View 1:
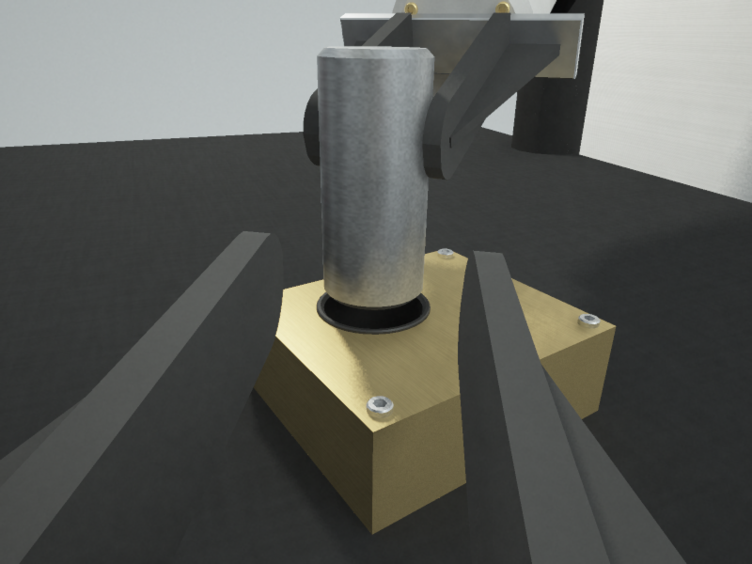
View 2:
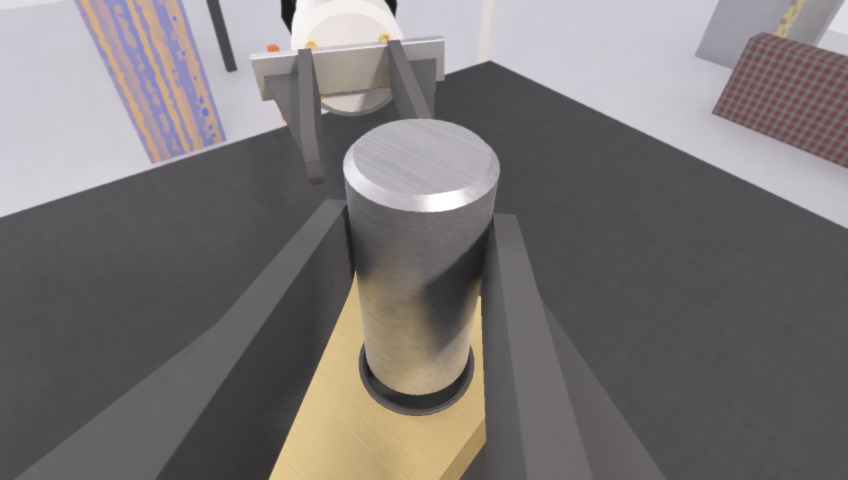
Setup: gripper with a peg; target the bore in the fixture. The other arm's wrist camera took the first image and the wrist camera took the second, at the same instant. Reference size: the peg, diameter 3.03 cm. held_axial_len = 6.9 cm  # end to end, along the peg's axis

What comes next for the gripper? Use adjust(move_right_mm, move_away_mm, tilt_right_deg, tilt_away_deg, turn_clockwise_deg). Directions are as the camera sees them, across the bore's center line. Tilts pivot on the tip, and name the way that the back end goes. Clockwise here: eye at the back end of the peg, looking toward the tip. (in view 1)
adjust(0.0, -0.1, 0, 0, 0)
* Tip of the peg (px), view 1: (373, 290)
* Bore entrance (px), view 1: (373, 303)
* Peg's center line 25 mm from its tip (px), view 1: (374, 212)
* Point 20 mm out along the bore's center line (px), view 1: (373, 242)
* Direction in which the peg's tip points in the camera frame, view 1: [-0.01, 0.91, 0.41]
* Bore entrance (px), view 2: (416, 357)
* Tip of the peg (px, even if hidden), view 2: (417, 350)
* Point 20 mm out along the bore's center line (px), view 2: (417, 318)
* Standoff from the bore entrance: 4 mm
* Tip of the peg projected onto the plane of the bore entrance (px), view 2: (416, 357)
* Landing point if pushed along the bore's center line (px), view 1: (373, 303)
